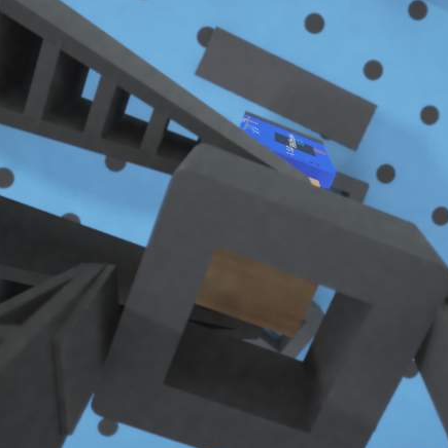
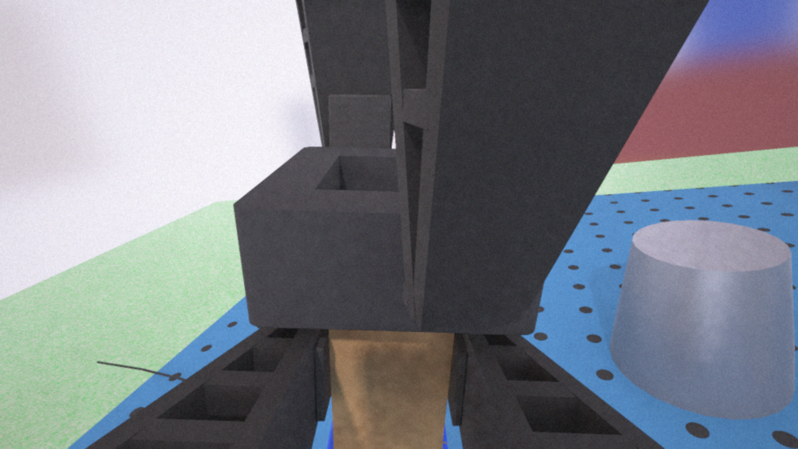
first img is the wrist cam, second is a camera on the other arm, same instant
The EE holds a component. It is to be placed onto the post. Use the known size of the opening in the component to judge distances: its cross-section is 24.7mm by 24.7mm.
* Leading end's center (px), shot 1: x=267, y=286
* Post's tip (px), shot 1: x=263, y=273
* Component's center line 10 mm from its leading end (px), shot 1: x=266, y=314
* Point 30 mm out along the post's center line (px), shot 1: x=257, y=369
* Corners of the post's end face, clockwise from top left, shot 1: x=229, y=203, x=338, y=244, x=294, y=338, x=190, y=301
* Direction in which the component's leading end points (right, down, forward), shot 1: [0.01, -0.25, 0.97]
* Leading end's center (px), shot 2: x=393, y=262
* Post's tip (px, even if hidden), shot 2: x=392, y=286
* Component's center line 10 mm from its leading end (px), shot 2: x=394, y=216
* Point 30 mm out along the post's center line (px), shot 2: x=397, y=138
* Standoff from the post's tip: 0.50 cm
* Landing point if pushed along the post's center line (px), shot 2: x=392, y=284
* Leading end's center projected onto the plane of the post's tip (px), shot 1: x=267, y=275
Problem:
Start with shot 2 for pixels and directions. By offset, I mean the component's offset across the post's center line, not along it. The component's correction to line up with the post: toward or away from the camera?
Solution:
Toward
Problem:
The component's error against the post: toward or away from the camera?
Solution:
Away
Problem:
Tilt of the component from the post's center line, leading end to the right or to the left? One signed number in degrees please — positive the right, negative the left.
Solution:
0.2
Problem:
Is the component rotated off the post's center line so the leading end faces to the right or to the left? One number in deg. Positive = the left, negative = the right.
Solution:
-0.2
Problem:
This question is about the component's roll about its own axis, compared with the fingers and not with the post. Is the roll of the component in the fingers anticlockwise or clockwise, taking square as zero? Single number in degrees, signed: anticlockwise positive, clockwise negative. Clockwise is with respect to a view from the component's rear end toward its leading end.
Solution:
-19.6
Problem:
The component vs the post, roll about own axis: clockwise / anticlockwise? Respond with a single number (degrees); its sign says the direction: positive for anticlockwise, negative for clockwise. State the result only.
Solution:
0.0
